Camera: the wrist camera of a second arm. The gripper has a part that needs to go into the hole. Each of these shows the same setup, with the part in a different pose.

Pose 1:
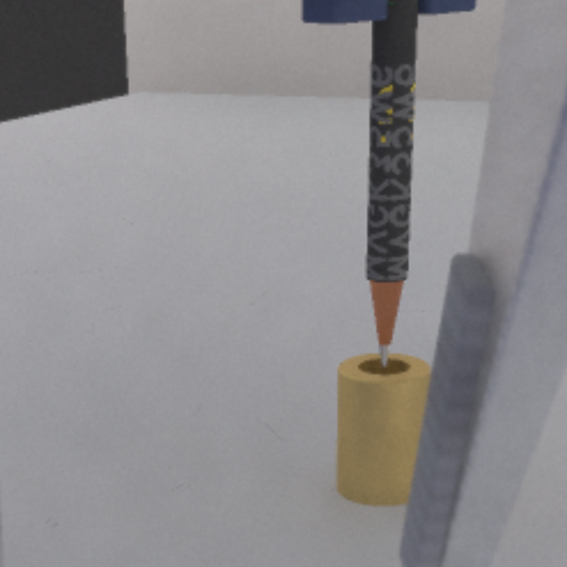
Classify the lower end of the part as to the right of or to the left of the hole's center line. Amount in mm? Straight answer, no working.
0 mm
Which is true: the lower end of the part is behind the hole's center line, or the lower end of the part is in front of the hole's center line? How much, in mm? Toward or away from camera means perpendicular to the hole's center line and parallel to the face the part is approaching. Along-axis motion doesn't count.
0 mm
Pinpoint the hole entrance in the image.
(384, 366)
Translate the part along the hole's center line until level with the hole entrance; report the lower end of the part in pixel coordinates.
(384, 366)
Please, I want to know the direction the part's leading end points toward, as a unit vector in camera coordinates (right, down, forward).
[0.06, 0.91, 0.41]
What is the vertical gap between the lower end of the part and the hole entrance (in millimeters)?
0

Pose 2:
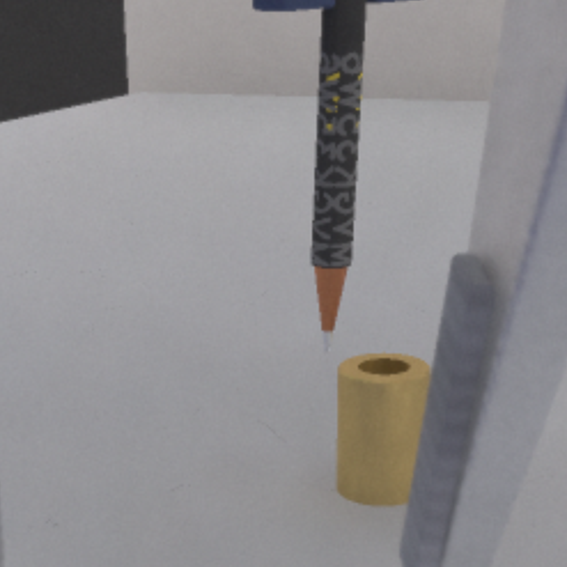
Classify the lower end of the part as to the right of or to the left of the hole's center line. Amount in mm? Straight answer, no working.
12 mm left
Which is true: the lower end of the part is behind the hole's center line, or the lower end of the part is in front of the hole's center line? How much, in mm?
2 mm behind
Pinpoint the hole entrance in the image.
(384, 366)
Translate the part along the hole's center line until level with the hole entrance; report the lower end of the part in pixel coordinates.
(326, 362)
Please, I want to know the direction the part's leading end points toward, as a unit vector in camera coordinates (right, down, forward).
[0.02, 0.91, 0.42]
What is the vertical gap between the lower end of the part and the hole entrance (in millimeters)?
3

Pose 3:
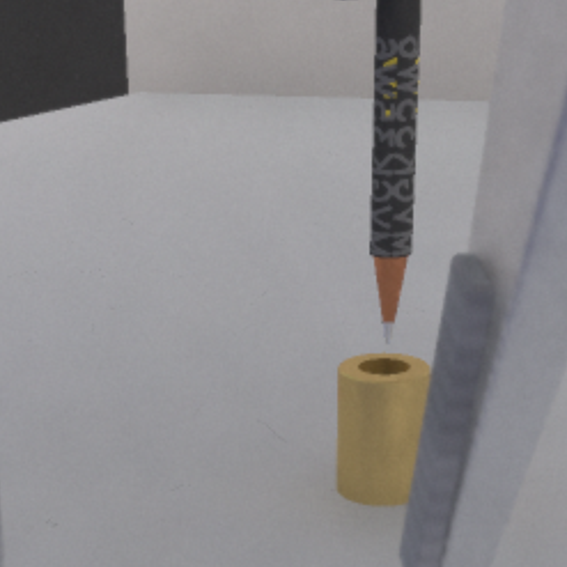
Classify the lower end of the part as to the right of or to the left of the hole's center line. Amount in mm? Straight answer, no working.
1 mm right
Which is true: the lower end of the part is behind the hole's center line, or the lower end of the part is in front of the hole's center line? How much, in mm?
0 mm
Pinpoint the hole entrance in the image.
(384, 366)
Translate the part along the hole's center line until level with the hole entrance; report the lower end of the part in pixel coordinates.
(387, 366)
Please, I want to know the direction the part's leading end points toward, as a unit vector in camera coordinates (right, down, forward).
[0.06, 0.91, 0.41]
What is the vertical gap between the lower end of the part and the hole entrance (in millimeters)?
5

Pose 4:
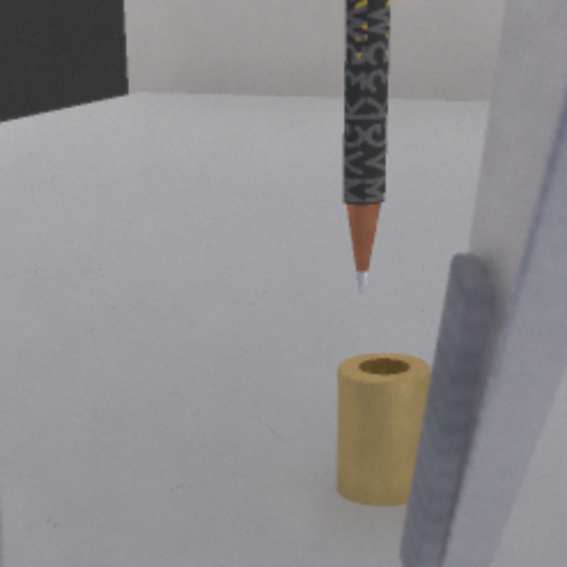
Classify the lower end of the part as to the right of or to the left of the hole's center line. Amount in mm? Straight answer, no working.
5 mm left
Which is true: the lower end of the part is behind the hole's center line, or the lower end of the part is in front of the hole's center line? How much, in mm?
2 mm behind
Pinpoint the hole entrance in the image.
(384, 366)
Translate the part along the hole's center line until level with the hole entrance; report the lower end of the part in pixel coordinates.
(360, 364)
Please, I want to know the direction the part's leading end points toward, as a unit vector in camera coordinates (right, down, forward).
[0.06, 0.91, 0.41]
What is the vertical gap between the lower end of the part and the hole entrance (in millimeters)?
16
